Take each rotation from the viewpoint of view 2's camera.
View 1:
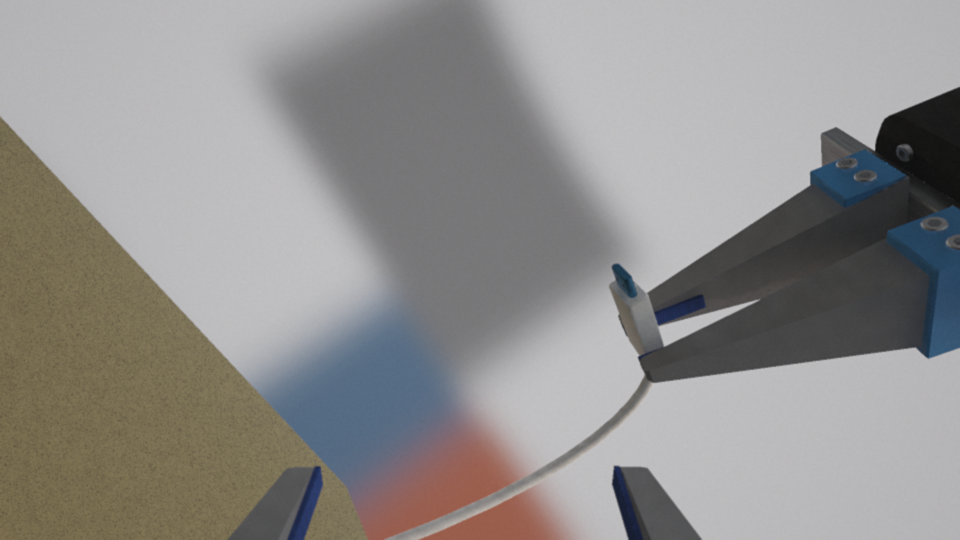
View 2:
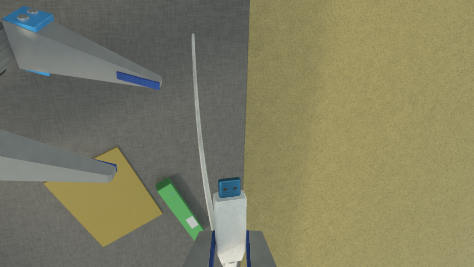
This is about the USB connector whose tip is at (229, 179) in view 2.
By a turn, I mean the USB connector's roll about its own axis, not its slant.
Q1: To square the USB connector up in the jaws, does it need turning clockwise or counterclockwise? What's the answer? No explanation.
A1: clockwise
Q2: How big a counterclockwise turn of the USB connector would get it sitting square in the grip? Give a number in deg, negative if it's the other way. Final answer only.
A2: -11.4
